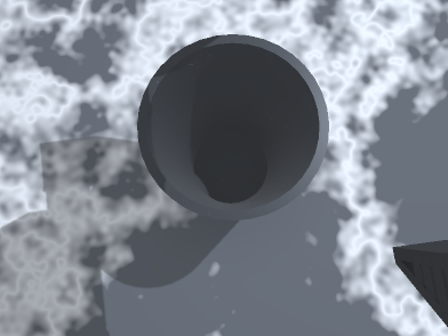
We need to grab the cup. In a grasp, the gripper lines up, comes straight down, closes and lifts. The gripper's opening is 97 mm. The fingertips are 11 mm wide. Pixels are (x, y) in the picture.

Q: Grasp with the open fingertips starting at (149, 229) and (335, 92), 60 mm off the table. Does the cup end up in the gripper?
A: Yes.
